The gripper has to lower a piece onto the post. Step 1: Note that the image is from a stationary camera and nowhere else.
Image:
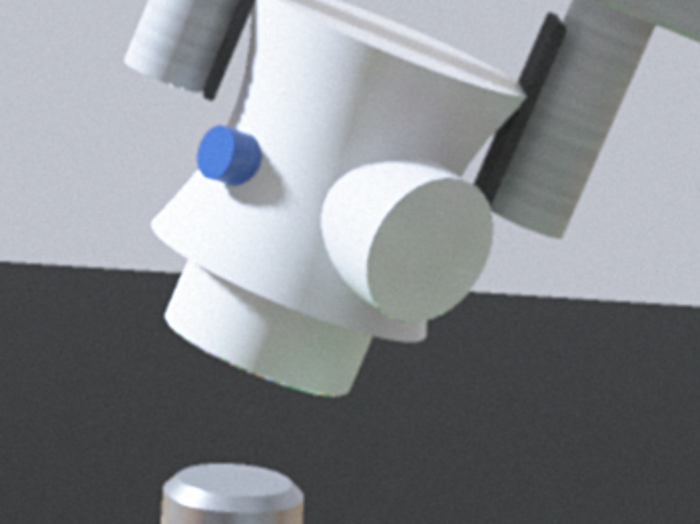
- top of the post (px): (234, 480)
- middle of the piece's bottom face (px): (256, 353)
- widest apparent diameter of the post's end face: 114 px
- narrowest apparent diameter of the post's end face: 31 px
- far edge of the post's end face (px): (235, 464)
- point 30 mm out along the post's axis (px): (246, 293)
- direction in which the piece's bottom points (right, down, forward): [-0.37, 0.91, 0.20]
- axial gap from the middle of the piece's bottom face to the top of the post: 18 mm
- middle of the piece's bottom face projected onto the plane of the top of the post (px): (249, 462)
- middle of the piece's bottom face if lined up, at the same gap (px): (241, 370)

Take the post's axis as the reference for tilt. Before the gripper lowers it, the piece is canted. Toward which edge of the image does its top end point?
Right

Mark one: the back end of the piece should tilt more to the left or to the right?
left

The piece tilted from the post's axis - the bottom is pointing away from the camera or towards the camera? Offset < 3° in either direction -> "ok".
ok

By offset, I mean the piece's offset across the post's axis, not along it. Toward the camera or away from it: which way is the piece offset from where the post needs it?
Away

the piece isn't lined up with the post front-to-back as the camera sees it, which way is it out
back, away from the camera
